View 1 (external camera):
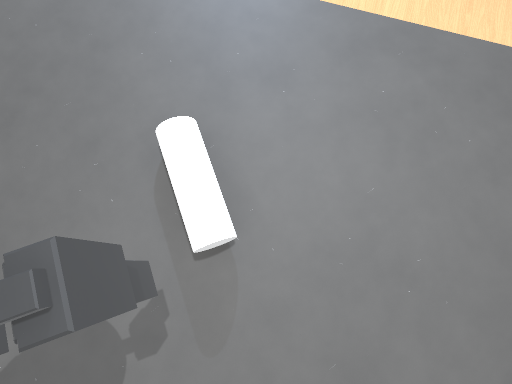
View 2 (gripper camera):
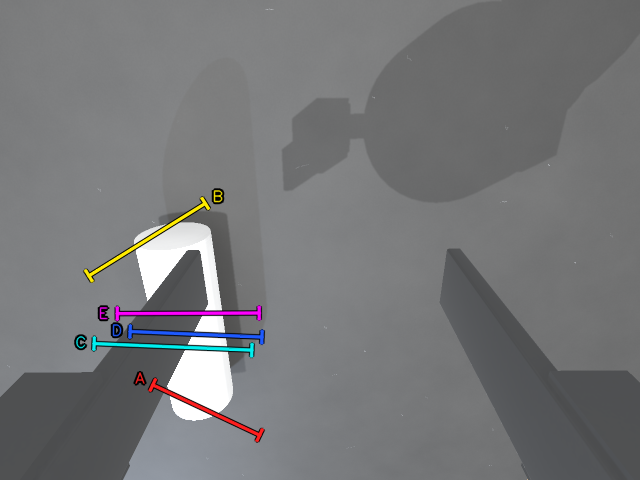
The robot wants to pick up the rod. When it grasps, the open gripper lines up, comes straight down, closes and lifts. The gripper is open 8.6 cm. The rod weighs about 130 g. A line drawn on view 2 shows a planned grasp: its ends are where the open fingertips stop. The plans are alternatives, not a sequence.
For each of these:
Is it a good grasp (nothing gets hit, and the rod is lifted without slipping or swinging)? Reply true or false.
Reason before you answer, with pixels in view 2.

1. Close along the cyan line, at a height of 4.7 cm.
Open fingertips: (94, 343) and (251, 350)
Way in: clear.
Between the pads: nothing. They close 0.7 cm short of it.
Answer: false

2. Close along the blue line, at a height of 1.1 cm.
Open fingertips: (130, 331) and (261, 337)
Way in: clear.
The fingers overlap it by 2.9 cm from their tips.
Width at the pads: 4.0 cm
Once gripped, the pads press on it head-on.
Weight: about 130 g
Center of mass: (189, 323), 1.5 cm horizontally from the middle of where it's gripped
The pads can hold that.
Answer: true

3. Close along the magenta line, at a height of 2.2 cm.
Open fingertips: (117, 313) and (259, 313)
Way in: clear.
The fingers overlap it by 1.8 cm from their tips.
Width at the pads: 3.8 cm
Once gripped, the pads press on it about 5° from head-on.
Weight: about 130 g
Center of mass: (189, 323), 0.9 cm horizontally from the middle of where it's gripped
The pads can hold that.
Answer: true
